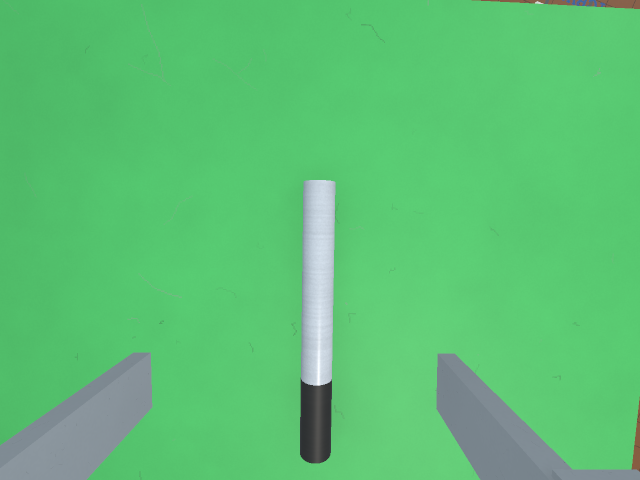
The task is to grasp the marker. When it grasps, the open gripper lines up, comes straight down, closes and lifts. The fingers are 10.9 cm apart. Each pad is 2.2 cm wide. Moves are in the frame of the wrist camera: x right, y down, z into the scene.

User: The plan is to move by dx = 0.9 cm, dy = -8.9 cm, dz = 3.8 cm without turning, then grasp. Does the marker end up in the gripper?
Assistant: Yes.

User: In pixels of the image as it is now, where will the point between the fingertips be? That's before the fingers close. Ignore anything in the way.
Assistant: (319, 169)

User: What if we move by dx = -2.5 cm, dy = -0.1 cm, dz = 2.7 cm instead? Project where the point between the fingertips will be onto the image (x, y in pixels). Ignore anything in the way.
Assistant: (245, 352)

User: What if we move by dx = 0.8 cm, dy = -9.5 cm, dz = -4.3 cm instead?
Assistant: (310, 76)

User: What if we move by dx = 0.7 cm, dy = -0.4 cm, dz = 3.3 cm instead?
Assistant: (314, 342)

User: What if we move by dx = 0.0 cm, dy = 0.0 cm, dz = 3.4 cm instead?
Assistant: (299, 348)
